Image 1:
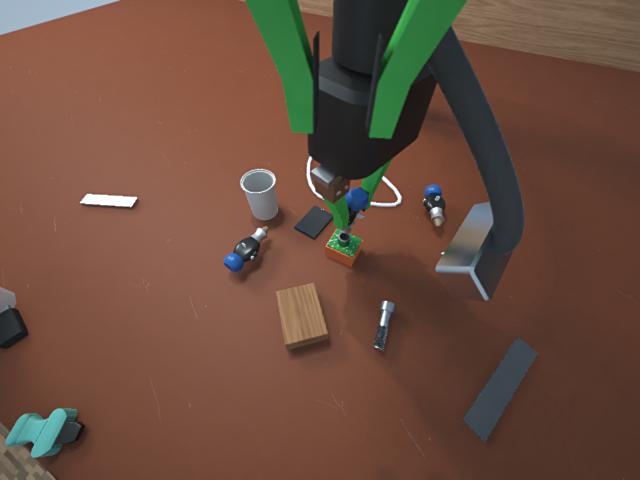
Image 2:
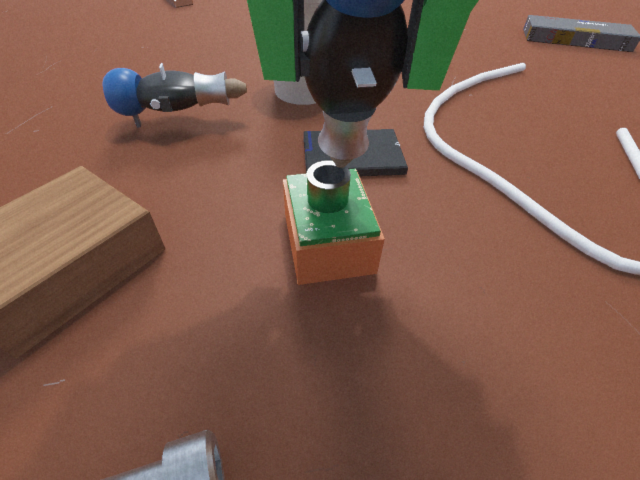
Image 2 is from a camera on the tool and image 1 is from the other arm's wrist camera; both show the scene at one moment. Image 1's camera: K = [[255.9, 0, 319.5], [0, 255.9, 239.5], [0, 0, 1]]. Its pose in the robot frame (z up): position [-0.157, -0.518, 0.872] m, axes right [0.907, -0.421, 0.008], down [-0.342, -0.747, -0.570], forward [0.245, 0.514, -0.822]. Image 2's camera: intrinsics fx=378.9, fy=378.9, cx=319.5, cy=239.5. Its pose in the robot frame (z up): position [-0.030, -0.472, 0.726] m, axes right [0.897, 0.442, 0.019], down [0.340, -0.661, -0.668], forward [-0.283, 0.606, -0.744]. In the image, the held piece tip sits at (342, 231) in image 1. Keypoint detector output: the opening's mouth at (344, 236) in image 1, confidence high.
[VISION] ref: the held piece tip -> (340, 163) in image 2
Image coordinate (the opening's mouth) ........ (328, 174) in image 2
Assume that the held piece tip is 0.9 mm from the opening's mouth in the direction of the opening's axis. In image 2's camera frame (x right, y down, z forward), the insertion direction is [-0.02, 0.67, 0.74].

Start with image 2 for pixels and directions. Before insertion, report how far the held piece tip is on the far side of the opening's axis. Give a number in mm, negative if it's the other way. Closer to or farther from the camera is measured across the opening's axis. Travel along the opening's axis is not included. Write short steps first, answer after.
Image 2: tip at (340, 163), opening at (328, 174)
Image 1: tip at (342, 231), opening at (344, 236)
Let g be the gap along the axis, d the offset away from image 2's camera, and s the offset to the right in image 2
s ≈ 3.4 mm
In image 2 it looks 3.5 mm out along the axis: 0.79 g + 0.62 d - 0.01 s = 3.5
In image 1 it looks -2.2 mm across the axis (right is positive): -0.84 d + 0.54 s = -2.2
Solving: g = 0.7 mm, d = 4.8 mm
Answer: 4.8
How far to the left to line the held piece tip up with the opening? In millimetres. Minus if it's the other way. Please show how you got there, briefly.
Tip at (340, 163), opening at (328, 174)
Gap along the axis ≈ 0.9 mm
Pushed straight in, it lands at (340, 165)
Its miss has a component of 10.9 px to the right
Scale that way ≈ 3.26 px/mm
Offset = 10.9 / 3.26 = 3.3 mm
Answer: 3.3
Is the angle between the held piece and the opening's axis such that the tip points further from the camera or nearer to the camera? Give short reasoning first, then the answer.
If it were straight, the held piece would be seen about 54° from end-on
It's seen about 44° from end-on
Its upper end leans 54 - 44 = 10° nearer to the camera, so its tip points further from the camera
Answer: further
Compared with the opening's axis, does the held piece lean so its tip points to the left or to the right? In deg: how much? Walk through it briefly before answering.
Tip at (340, 163)
30 mm back along its center line: (351, 75)
If it were straight, that would be at (347, 65)
The difference has a component of 4.6 px to the right
At about 4.06 px/mm, that's 4.6 / 4.06 = 1.1 mm
Its upper end leans asin(1.1 / 30) = 2° that way, so its tip points to the left
Answer: left, 2 degrees
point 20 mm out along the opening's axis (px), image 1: (346, 224)
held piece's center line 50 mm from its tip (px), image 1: (355, 202)
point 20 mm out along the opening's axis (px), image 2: (331, 113)
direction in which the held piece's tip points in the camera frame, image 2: [-0.05, 0.54, 0.84]
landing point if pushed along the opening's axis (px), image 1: (342, 232)
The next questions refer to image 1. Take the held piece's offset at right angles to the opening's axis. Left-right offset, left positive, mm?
2.1 mm
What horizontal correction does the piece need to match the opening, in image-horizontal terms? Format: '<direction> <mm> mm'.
right 2.1 mm
